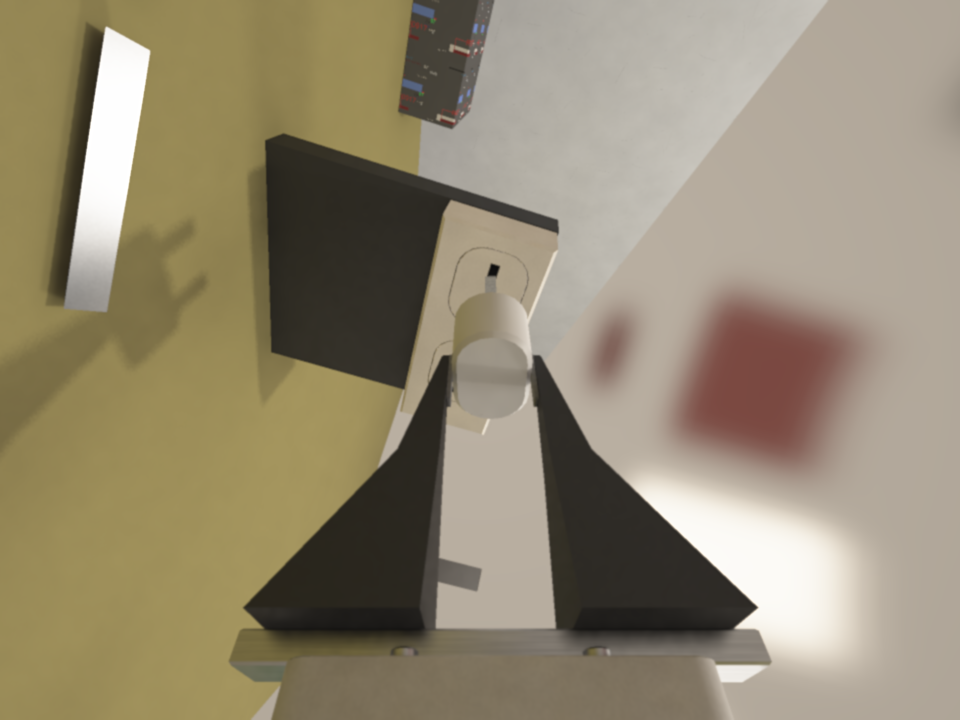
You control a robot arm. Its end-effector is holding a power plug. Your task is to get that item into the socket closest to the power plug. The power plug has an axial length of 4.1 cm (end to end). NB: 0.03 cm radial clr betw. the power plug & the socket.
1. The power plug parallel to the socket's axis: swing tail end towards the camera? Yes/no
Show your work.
Leading end at (489,306)
30 mm back along its center line: (491,358)
If it were straight, that would be at (481,350)
The difference has a component of 6.2 px away from the camera
At about 2.37 px/mm, that's 6.2 / 2.37 = 2.6 mm
Its tail end leans asin(2.6 / 30) = 5° that way, so its leading end points towards the camera
Answer: yes
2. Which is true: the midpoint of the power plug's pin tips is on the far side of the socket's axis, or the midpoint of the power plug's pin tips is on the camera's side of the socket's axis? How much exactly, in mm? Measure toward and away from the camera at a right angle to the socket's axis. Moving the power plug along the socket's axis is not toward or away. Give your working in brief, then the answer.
Leading end at (489,306), socket at (487,291)
Gap along the axis ≈ 34.2 mm
Pushed straight in, it lands at (497,269)
Its miss has a component of 23.4 px towards the camera
Scale that way ≈ 1.96 px/mm
Offset = 23.4 / 1.96 = 11.9 mm
Answer: camera's side, 11.9 mm
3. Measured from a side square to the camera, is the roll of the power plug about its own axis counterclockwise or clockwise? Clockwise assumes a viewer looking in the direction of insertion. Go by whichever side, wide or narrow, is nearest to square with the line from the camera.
clockwise
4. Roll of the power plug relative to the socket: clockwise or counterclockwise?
counterclockwise
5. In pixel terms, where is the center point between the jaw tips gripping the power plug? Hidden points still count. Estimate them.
(491,358)
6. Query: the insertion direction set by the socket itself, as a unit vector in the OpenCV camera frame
[0.11, -0.59, 0.80]
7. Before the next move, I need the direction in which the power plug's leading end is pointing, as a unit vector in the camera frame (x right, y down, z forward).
[0.00, -0.68, 0.74]
